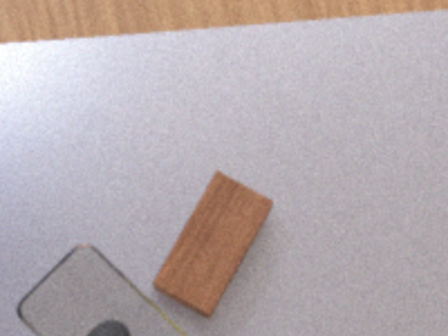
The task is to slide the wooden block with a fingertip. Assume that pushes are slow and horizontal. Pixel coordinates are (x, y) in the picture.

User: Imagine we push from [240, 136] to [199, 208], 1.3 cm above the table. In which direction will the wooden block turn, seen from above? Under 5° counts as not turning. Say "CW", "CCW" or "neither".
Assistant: CCW
